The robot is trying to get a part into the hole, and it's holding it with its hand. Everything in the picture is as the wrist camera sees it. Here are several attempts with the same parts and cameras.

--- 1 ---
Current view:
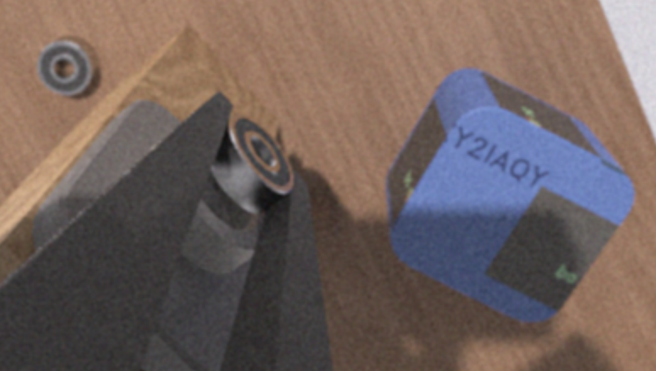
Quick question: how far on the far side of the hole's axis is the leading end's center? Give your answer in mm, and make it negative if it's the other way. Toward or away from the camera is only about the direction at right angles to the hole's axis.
0.0
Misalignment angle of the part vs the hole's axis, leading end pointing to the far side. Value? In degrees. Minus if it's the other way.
0
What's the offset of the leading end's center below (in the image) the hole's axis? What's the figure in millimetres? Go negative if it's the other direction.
0.0
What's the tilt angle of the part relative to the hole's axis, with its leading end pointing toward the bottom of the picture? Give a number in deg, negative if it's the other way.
0

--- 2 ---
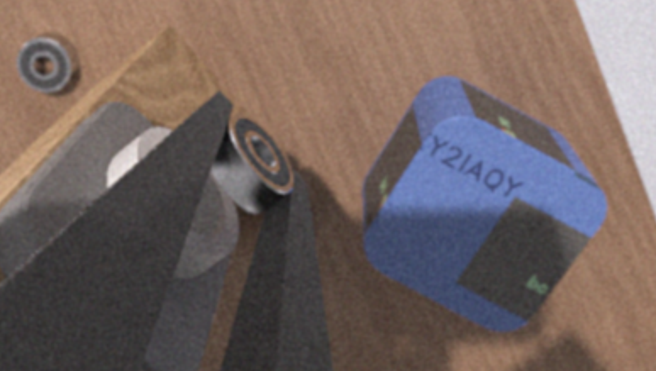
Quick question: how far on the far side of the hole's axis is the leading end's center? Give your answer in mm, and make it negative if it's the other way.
1.5
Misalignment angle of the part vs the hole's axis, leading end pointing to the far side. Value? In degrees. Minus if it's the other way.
0
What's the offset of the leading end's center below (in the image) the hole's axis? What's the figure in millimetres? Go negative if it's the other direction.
3.1
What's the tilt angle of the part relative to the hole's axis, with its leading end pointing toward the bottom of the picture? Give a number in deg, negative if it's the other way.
2

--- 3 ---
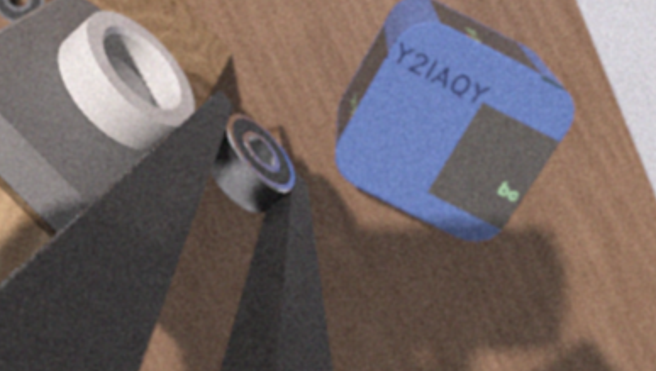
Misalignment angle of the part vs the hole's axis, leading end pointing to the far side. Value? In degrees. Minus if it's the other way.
1
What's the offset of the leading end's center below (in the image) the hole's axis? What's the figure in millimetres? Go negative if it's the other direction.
28.8
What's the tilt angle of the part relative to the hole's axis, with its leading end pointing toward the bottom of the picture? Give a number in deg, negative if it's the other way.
3

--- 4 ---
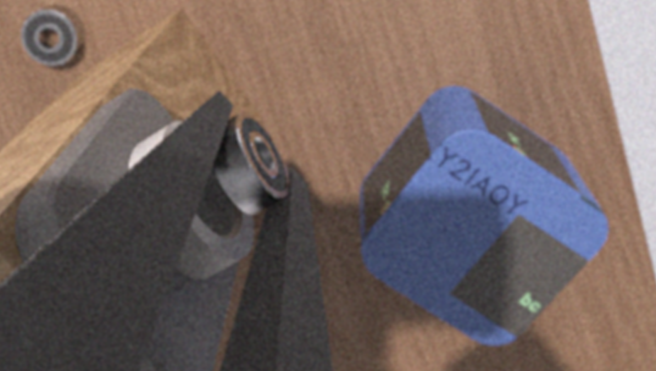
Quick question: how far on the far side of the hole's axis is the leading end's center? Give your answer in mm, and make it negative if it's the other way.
3.5
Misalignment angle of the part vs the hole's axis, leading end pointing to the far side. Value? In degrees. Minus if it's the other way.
-1
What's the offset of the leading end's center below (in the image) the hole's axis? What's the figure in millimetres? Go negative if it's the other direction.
-0.3
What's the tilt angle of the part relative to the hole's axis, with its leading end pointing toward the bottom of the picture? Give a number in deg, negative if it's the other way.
-2

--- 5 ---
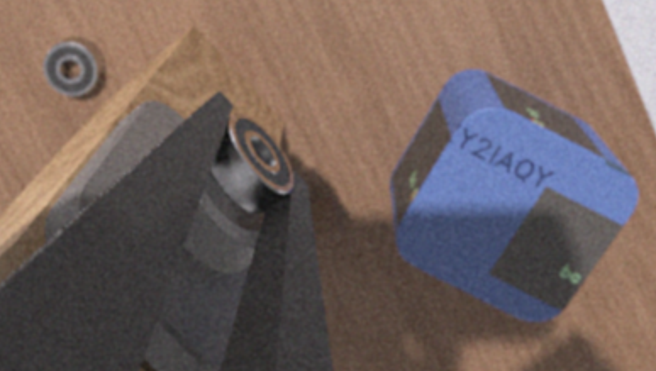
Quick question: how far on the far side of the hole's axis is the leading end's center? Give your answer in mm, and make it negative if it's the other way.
-1.4
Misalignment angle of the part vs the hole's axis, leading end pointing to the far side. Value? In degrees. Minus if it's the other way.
0
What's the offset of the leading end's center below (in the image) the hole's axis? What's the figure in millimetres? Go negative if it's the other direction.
-1.2
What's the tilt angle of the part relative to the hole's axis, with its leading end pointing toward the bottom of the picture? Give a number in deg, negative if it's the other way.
0

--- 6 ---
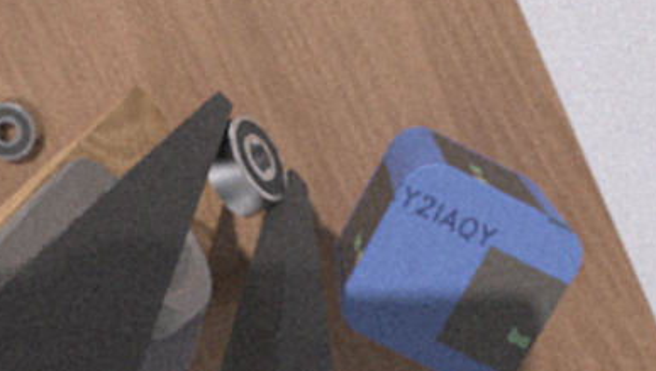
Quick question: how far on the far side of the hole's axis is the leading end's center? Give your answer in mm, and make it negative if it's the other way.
4.6
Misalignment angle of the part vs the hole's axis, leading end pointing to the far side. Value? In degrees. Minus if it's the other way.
10
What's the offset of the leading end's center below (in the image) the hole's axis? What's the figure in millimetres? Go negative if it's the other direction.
-1.5
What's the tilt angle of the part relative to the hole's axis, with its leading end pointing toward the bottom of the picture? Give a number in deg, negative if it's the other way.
-10

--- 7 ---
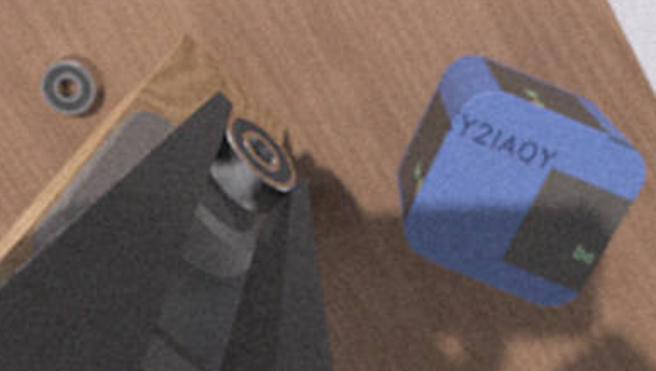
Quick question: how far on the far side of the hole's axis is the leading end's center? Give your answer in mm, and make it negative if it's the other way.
0.1
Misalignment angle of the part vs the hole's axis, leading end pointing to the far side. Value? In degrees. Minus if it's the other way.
0
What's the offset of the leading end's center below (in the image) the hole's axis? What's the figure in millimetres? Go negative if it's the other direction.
-0.1
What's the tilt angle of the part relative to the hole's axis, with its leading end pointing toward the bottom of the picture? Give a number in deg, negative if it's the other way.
0

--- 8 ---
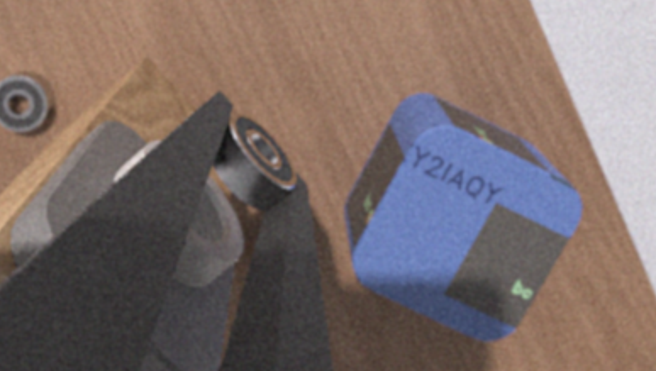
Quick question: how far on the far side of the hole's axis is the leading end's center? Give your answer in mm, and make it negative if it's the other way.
-1.7
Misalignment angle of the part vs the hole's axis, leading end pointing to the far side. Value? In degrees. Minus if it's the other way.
4
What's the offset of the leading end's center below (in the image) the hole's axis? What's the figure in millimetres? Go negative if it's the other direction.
1.7
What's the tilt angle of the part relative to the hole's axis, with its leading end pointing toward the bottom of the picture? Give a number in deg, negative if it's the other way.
1
